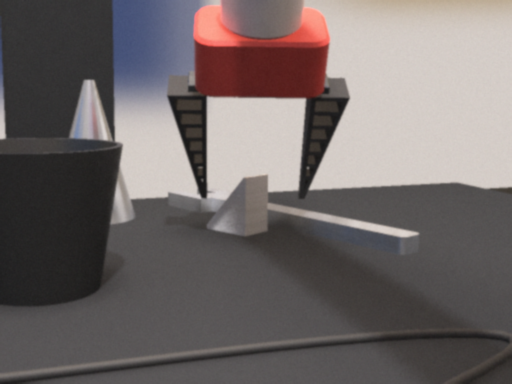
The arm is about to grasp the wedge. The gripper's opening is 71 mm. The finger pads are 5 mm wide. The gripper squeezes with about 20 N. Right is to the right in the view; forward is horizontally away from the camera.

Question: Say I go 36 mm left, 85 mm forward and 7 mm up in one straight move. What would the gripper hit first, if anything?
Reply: Nothing
